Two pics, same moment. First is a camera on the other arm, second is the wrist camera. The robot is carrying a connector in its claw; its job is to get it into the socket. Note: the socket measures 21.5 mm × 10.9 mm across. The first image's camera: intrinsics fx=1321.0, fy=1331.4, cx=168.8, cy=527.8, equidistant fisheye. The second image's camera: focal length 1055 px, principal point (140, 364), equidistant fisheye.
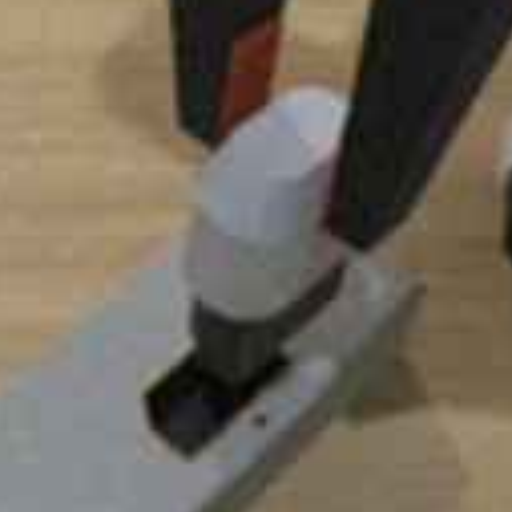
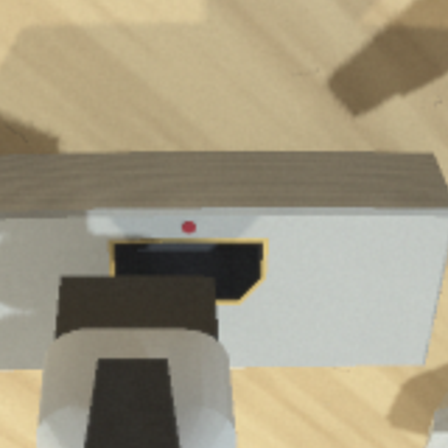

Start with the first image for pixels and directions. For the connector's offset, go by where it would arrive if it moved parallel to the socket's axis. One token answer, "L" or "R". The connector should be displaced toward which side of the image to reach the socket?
L

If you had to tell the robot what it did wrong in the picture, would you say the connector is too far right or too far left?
I'd say it's too far right.

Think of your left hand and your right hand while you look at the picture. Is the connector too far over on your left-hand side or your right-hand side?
It's too far over on the right-hand side.

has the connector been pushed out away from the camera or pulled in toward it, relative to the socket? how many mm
pushed out away from the camera, 6.3 mm

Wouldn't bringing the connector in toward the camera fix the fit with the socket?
Yes
